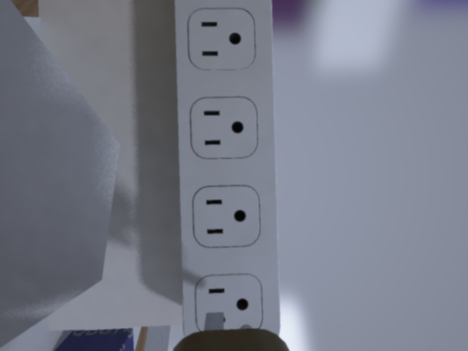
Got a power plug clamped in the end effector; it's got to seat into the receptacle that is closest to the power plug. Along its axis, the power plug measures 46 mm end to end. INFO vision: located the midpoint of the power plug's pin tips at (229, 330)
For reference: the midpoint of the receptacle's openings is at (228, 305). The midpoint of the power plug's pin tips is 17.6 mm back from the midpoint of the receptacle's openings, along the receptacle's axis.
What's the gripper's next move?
It's lined up and straight, so slide it straight in.
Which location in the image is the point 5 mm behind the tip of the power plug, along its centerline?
(230, 340)
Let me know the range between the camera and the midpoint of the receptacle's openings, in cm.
11.9 cm
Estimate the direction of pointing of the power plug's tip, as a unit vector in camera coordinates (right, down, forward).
[-0.03, -0.02, 1.00]
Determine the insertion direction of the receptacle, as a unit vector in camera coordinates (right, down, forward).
[-0.03, 0.00, 1.00]
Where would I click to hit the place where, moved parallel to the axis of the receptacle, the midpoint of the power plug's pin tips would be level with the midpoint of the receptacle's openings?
(229, 304)
